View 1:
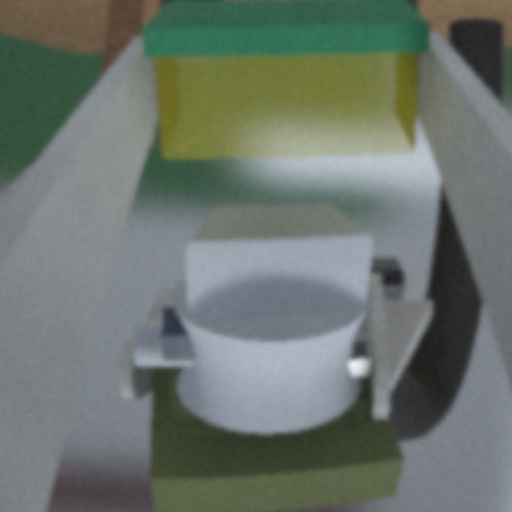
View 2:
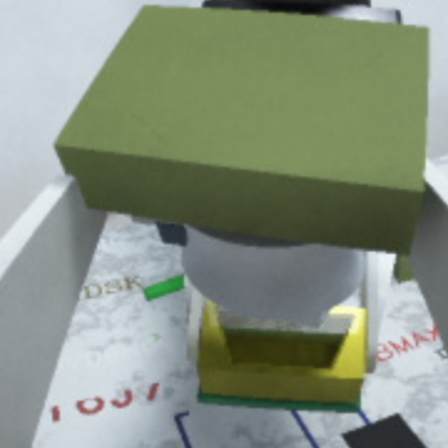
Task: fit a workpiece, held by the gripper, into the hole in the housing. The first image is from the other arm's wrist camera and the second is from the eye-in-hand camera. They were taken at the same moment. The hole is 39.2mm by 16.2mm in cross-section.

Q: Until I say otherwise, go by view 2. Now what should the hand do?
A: Swing the workpiece's tail end 4 degrees right, pivoting on its tip. Roll it 8 degrees counterclockwise, as seen from its tail end. Move the workpiece 3 mm right and 3 mm to the near side. Then guide it straight in.
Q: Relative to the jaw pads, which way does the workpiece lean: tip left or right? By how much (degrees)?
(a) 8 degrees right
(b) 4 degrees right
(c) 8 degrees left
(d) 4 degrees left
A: b
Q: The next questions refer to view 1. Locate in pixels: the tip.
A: (276, 221)
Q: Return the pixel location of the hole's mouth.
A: (288, 134)
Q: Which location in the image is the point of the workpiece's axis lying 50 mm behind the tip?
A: (269, 394)
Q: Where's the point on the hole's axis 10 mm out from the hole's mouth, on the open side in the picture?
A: (289, 180)
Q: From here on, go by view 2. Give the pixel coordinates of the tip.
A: (275, 297)
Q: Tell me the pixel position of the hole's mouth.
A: (282, 338)
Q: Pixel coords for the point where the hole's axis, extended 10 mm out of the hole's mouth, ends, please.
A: (284, 322)
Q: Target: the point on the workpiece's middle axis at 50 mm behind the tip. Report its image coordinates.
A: (263, 166)
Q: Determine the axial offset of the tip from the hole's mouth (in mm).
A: 18 mm
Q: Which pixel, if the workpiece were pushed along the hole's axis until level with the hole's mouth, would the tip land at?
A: (274, 328)
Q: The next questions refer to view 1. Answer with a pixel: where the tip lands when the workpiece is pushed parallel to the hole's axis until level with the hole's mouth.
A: (274, 140)
